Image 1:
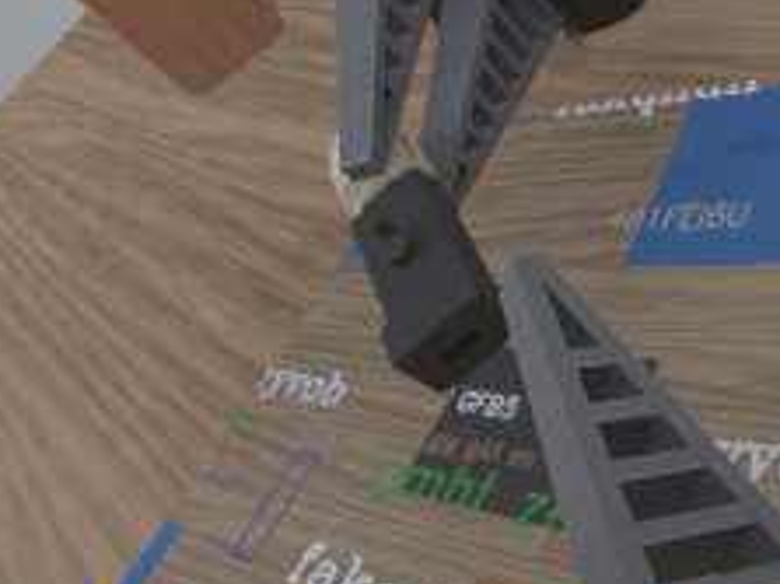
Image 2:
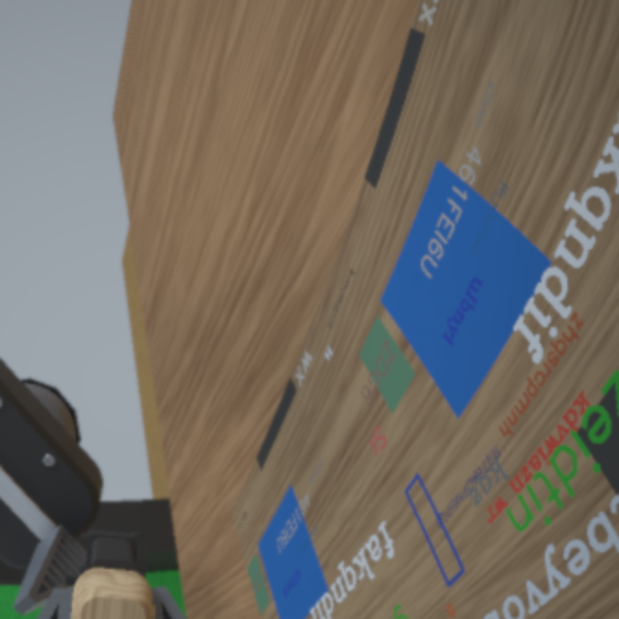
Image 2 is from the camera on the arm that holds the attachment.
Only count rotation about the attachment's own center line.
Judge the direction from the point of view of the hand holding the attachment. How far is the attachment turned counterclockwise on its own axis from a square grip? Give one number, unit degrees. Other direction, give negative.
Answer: -6
